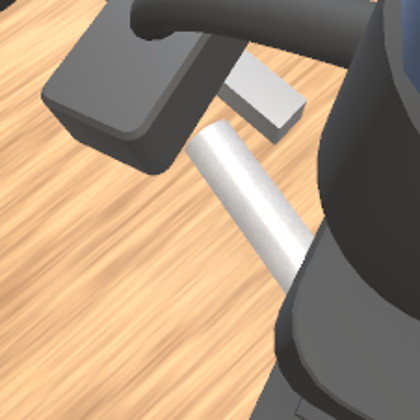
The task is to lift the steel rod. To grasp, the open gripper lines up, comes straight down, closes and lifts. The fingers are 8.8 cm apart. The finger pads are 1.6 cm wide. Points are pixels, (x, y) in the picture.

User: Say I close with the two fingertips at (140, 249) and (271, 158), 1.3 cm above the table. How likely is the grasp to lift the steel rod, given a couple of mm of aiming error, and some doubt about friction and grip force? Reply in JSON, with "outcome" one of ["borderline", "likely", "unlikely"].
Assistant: {"outcome": "borderline"}
